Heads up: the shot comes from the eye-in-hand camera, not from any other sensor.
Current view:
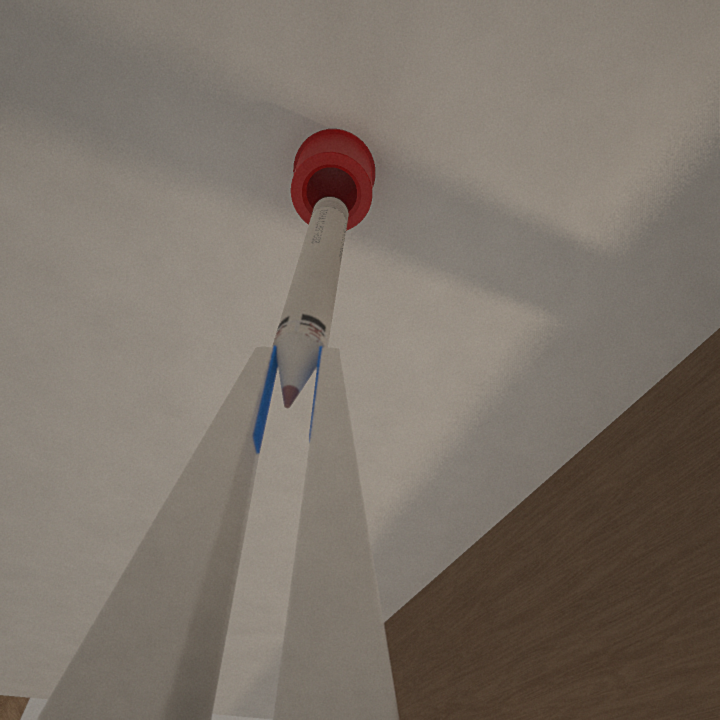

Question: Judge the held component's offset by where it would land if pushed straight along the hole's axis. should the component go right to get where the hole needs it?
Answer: no
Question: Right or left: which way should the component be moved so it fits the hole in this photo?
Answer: left
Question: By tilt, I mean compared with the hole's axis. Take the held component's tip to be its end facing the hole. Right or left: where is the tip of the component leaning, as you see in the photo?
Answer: right
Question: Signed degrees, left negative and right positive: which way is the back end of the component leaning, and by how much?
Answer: -2°
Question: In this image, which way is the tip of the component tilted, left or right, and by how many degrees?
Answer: Right, 2 degrees
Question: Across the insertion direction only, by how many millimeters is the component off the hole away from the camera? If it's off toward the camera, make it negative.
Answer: +5 mm
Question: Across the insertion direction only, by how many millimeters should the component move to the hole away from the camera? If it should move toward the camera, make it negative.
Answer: -5 mm
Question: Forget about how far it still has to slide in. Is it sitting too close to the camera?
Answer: No
